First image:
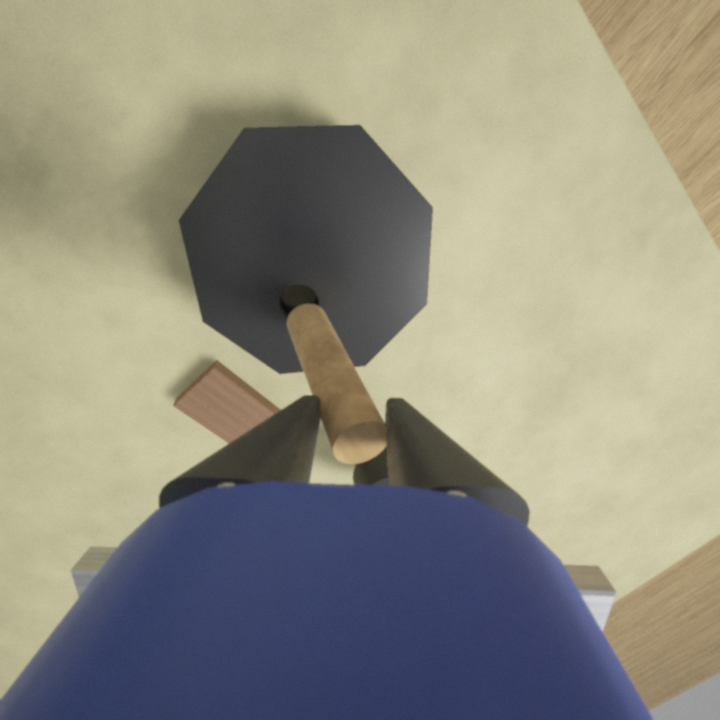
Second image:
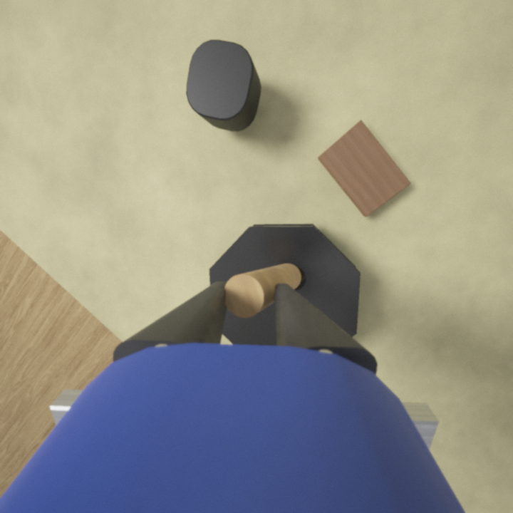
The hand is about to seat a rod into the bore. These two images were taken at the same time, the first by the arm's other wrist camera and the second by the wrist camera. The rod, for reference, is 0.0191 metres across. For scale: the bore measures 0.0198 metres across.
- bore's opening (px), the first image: (299, 303)
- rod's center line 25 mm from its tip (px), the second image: (277, 281)

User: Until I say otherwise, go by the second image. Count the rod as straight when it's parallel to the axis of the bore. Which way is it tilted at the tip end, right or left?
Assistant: right

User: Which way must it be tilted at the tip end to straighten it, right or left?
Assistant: left
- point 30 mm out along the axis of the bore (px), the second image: (290, 291)
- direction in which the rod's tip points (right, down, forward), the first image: [-0.32, -0.57, 0.76]
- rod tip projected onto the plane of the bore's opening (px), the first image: (306, 312)
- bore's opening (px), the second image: (292, 278)
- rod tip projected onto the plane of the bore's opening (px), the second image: (288, 272)
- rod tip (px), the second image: (287, 277)

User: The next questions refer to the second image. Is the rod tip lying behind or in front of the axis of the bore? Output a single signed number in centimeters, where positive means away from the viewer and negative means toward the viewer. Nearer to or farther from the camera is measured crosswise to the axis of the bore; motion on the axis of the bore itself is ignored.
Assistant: -0.41
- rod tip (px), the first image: (306, 321)
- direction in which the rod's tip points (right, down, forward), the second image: [0.36, -0.05, 0.93]

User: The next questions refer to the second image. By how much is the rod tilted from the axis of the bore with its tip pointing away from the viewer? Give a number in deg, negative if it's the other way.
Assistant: 7.0
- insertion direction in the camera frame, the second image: [0.19, -0.21, 0.96]
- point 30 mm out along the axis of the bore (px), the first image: (300, 326)
